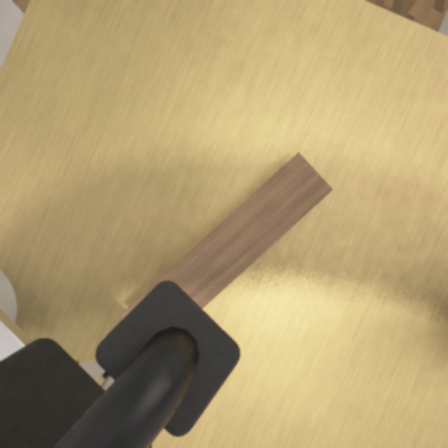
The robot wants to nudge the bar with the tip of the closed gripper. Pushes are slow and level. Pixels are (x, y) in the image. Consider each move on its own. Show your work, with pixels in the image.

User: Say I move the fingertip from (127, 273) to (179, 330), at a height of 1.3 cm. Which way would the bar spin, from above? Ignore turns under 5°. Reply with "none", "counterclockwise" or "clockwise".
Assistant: Center of mass: (226, 250)
Looking along the push, its line passes 6.3 cm right of the center of mass.
Pushing on the right turns it counterclockwise.
Answer: counterclockwise

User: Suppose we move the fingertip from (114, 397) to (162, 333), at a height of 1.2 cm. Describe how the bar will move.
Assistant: Center of mass: (226, 250)
Looking along the push, its line passes 0.1 cm left of the center of mass.
That leaves almost no lever to turn it.
Answer: It slides along with almost no turn.

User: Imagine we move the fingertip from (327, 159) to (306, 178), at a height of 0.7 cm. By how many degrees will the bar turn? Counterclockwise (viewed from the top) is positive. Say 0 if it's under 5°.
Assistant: Center of mass: (226, 250)
The line of the push goes through the center of mass.
That leaves almost no lever to turn it.
Answer: 0

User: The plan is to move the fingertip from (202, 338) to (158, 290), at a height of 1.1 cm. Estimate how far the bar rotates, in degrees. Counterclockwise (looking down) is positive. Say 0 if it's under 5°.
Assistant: Center of mass: (226, 250)
Looking along the push, its line passes 5.5 cm left of the center of mass.
Pushing on the left turns it clockwise.
Answer: -21

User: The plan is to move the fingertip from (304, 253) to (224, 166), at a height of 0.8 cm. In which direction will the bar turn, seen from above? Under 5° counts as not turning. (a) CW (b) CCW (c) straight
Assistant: Center of mass: (226, 250)
Looking along the push, its line passes 4.1 cm right of the center of mass.
Pushing on the right turns it counterclockwise.
Answer: b

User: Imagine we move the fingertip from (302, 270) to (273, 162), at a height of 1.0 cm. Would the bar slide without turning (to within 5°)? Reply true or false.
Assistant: Center of mass: (226, 250)
Looking along the push, its line passes 5.0 cm right of the center of mass.
Pushing on the right turns it counterclockwise.
Answer: false
